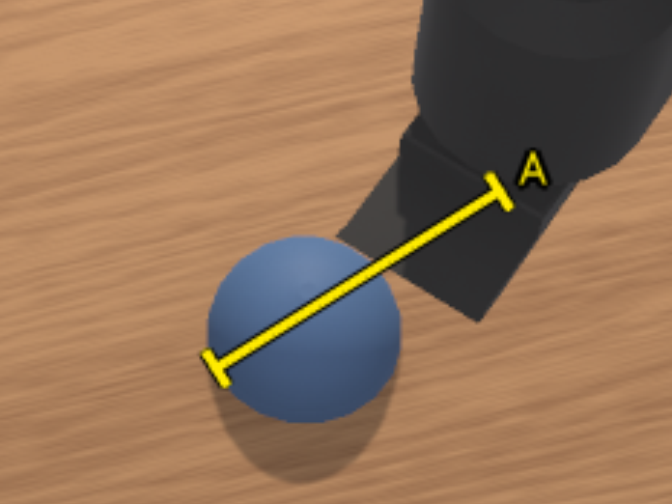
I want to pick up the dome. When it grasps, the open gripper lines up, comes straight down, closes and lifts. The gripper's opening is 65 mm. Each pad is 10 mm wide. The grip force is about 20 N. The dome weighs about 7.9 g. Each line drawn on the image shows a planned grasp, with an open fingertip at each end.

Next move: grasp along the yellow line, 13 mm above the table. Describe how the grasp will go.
It slips out of the fingers as they lift.
